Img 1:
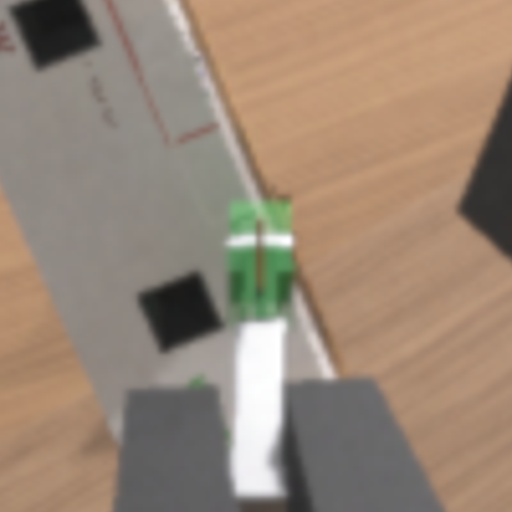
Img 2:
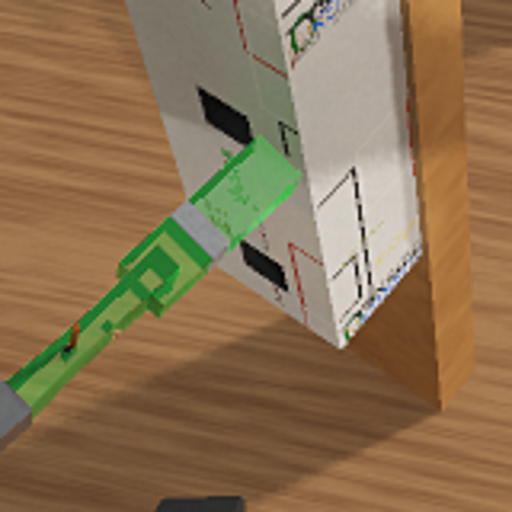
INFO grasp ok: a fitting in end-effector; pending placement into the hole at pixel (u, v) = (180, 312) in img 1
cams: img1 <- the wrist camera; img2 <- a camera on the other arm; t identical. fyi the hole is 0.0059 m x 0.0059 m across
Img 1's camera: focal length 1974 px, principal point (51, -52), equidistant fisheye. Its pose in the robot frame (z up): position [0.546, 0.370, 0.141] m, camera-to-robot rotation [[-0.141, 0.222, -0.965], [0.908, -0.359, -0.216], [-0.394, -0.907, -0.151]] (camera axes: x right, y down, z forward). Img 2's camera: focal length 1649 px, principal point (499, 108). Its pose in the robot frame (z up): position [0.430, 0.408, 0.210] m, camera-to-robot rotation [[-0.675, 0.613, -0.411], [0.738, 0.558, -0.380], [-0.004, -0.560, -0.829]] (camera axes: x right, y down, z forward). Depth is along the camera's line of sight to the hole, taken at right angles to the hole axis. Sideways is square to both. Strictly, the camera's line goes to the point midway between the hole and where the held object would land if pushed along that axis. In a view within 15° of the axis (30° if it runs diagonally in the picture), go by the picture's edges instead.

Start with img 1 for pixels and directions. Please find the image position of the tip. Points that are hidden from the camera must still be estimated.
(261, 229)
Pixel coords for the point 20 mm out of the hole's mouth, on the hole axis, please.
(187, 400)
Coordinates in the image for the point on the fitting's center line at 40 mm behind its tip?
(259, 429)
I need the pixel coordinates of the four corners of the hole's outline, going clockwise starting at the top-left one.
(137, 295), (198, 271), (223, 328), (162, 351)
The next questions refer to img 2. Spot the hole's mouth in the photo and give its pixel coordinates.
(226, 119)
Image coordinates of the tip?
(277, 162)
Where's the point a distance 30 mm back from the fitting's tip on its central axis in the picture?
(16, 404)
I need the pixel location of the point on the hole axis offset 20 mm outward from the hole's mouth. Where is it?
(77, 273)
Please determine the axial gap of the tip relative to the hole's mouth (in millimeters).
3.2 mm
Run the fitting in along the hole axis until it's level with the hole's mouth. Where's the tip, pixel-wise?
(300, 138)
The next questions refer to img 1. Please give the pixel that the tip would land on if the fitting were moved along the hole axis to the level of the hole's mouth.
(259, 218)
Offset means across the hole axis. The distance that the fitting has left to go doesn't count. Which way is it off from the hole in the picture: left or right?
Right
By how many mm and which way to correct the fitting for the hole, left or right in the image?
8.1 mm left
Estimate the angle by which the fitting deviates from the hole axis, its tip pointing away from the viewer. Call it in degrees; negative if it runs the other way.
-1
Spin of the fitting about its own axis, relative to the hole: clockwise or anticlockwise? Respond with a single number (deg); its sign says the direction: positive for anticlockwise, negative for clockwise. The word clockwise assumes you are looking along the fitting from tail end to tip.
-21
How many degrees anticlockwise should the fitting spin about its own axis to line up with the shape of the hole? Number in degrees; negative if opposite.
+21
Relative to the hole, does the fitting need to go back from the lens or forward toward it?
Back from the lens, 7.7 mm.
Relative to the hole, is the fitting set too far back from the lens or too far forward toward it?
Too far forward toward the lens, 7.7 mm.
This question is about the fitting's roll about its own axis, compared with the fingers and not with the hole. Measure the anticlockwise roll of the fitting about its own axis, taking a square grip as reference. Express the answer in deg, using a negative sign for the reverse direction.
0
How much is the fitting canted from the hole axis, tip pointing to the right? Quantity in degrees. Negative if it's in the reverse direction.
+4
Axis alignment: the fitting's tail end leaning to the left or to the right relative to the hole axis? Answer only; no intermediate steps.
left
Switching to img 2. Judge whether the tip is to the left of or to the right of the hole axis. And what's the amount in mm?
right, 6.0 mm
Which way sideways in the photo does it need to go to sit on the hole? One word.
left
